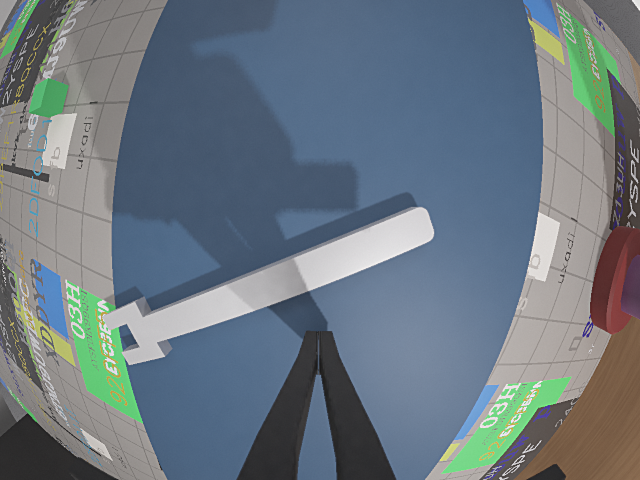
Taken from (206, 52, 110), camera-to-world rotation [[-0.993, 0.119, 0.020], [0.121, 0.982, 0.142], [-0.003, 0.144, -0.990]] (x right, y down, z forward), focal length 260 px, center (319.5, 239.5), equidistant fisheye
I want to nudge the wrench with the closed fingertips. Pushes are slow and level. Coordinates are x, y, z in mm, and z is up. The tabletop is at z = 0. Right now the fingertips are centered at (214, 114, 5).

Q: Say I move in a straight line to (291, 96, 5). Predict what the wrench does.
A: It slides, and turns clockwise by about 10° (seen from above).

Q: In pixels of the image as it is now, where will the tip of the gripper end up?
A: (165, 314)

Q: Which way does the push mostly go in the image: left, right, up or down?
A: left

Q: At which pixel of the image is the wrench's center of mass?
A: (221, 302)
